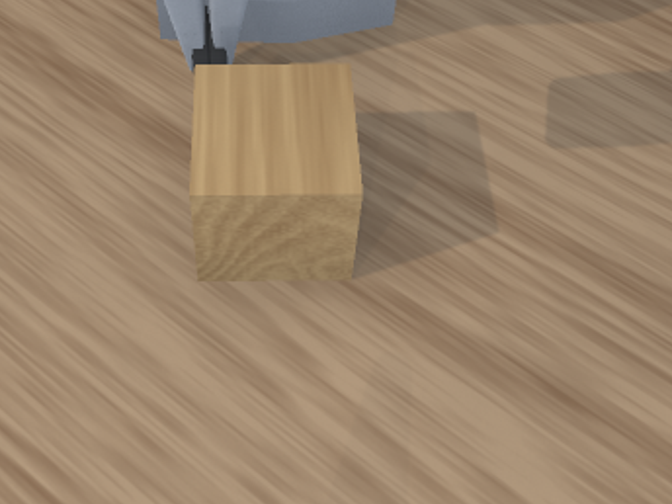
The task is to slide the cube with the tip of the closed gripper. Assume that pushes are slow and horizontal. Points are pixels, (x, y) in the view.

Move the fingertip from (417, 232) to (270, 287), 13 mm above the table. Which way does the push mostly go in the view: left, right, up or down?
left

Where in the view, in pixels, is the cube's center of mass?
(273, 173)

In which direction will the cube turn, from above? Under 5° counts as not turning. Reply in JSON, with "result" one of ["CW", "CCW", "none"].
{"result": "CW"}
